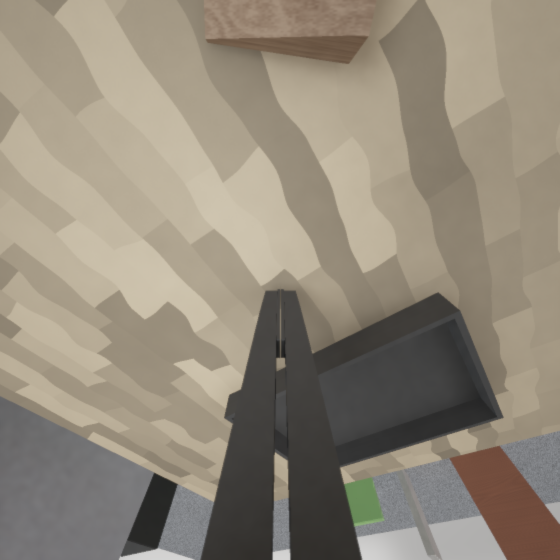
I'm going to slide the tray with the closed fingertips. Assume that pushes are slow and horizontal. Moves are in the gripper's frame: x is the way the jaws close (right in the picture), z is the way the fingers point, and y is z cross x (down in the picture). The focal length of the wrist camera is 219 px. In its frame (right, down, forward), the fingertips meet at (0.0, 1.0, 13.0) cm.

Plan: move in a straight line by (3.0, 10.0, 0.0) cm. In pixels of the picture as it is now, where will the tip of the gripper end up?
(317, 400)

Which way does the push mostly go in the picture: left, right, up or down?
down

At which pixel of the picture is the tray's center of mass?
(358, 400)

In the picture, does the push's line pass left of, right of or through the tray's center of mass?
Left of it

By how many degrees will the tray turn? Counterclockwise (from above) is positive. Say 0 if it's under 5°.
18

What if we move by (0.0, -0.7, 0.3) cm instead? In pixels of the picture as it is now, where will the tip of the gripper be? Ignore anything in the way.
(280, 284)

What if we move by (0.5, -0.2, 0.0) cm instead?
(289, 294)

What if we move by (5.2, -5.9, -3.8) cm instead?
(448, 206)

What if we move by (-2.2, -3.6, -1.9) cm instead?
(230, 253)

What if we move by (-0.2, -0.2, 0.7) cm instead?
(277, 289)
